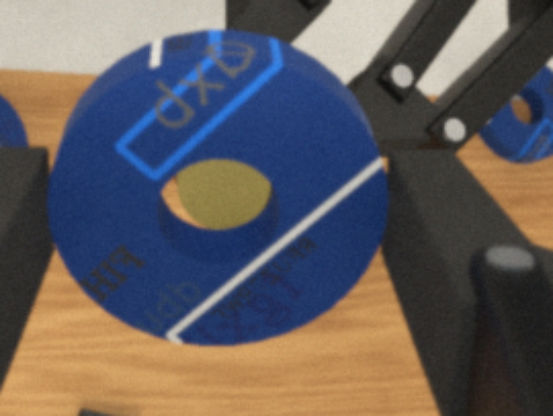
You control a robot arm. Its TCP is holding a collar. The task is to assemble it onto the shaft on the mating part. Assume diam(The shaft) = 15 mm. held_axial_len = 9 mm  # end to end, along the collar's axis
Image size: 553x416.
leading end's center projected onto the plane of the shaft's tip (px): [218, 173]
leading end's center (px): [217, 180]
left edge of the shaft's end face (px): [176, 184]
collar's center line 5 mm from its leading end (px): [218, 197]
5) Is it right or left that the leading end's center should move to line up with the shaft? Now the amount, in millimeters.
0.9 mm right
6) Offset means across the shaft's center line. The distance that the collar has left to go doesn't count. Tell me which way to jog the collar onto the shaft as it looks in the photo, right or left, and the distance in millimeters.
Right, 0.9 millimeters
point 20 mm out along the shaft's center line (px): [223, 198]
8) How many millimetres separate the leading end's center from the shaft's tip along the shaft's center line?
Hard to tell when looking along the axis: about 6 to 22 mm. A look from the side would settle it.
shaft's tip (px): [223, 184]
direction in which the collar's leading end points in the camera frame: [-0.03, -0.49, 0.87]
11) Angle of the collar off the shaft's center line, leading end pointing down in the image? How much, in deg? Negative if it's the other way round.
-24
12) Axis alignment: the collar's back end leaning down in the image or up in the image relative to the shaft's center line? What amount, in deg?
24° down
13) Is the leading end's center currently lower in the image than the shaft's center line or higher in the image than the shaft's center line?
higher
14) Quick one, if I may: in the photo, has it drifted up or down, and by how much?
Up, 1.6 mm
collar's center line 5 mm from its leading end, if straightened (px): [217, 183]
